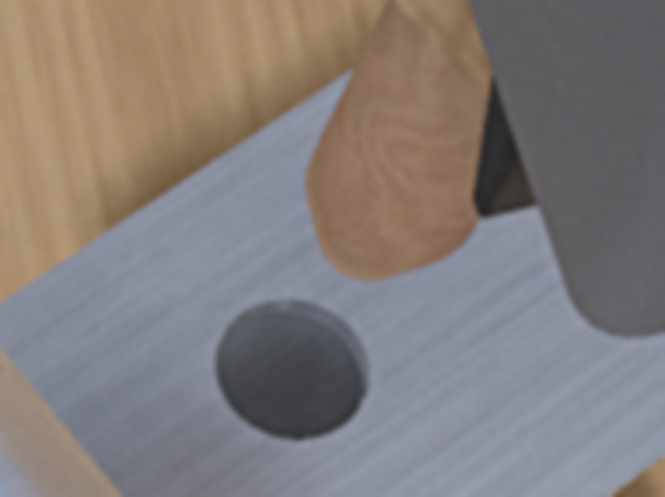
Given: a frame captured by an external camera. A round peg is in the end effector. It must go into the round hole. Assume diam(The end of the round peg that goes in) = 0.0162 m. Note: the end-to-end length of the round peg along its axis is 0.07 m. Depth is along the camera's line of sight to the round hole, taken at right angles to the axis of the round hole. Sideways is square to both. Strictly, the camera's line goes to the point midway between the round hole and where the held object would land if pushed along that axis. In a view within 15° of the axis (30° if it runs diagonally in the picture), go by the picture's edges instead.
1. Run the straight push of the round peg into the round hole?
Yes. It's lined up and straight, so push it straight in.
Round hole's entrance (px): [292, 369]
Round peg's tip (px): [366, 237]
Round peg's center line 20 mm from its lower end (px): [424, 135]
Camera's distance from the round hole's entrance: 27.8 cm
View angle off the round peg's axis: 30°
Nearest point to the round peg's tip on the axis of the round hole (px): [366, 238]
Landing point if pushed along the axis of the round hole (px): [291, 367]
